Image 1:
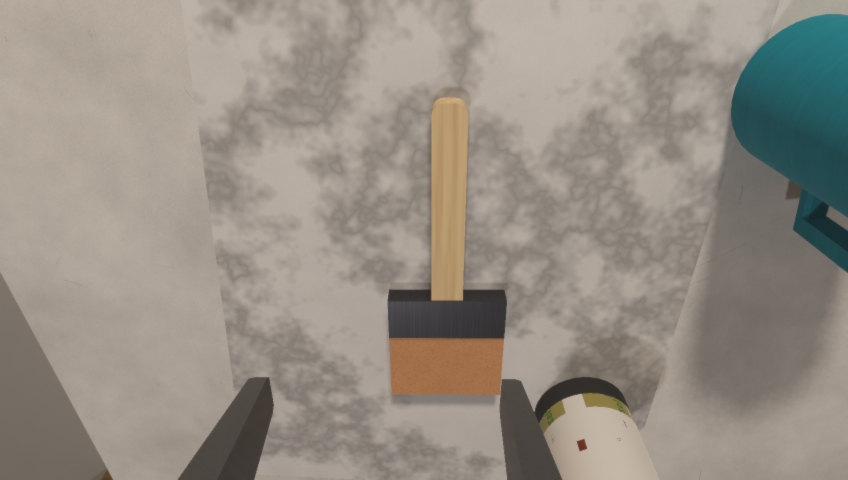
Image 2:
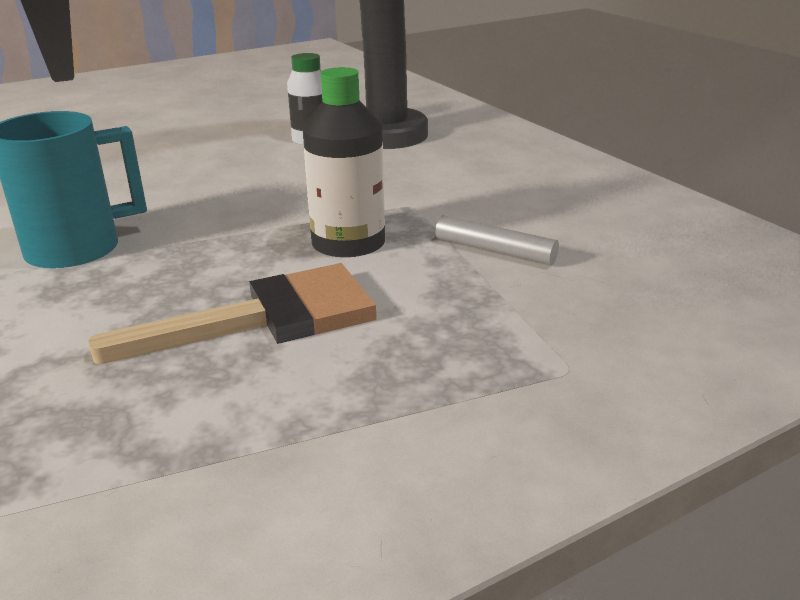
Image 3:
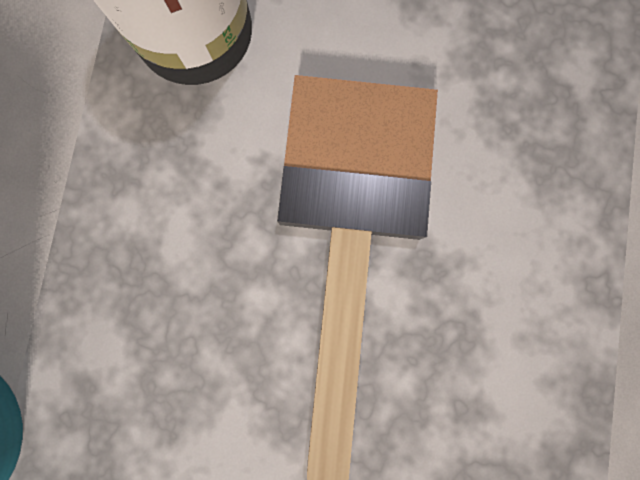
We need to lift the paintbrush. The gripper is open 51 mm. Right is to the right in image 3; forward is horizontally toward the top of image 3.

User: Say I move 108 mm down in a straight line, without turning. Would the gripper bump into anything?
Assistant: No.
